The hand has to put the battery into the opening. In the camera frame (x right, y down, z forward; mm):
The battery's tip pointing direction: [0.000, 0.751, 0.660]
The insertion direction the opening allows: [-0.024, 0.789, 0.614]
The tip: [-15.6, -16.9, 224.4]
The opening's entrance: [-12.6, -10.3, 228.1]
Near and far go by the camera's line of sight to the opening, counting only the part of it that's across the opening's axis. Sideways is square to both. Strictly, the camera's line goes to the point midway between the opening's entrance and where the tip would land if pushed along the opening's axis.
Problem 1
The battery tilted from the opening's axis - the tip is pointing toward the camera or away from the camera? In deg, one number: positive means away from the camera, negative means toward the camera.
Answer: +3
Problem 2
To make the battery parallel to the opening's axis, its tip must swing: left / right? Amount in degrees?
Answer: Left, 2°
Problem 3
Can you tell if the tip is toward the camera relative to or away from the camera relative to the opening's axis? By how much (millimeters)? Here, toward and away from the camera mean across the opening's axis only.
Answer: Away, 1.4 mm
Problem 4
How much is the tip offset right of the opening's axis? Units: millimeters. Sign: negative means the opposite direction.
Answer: -3.1
